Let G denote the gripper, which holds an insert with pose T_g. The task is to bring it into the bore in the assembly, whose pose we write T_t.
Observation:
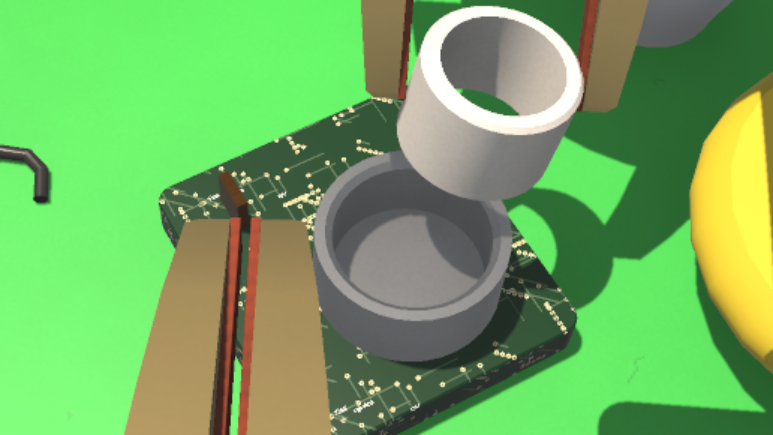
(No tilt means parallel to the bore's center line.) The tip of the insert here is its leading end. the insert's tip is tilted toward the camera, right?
yes
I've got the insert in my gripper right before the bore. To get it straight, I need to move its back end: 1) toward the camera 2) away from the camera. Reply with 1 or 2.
1
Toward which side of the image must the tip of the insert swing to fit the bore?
Right
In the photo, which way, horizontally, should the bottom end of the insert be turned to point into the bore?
Right
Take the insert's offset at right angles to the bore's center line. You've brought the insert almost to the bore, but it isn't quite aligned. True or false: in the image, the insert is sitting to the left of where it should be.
False
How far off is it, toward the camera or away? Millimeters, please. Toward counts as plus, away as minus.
-15.9 mm
